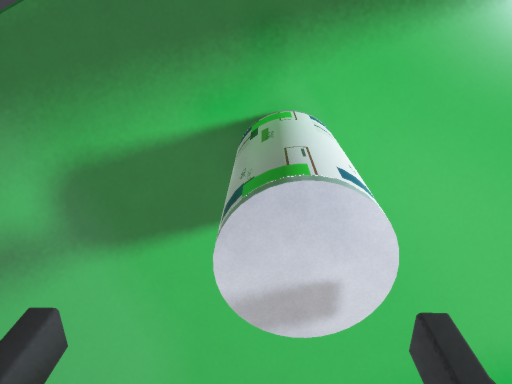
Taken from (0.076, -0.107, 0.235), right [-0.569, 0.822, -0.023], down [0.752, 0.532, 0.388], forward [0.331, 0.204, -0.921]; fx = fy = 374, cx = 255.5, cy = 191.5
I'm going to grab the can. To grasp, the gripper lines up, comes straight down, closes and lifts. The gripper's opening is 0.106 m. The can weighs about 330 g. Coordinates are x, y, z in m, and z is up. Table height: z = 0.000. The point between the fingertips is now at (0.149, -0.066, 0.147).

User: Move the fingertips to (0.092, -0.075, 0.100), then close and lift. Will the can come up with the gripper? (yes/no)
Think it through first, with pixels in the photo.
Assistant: Open fingertips: (167, 127) and (458, 128)
Their height above the table: 0.100 m
Way in: clear.
Between the pads: nothing. They close 0.005 m to the side of it.
Answer: no

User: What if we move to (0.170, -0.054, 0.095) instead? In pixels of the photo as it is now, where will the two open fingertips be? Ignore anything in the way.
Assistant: (126, 286) and (358, 289)
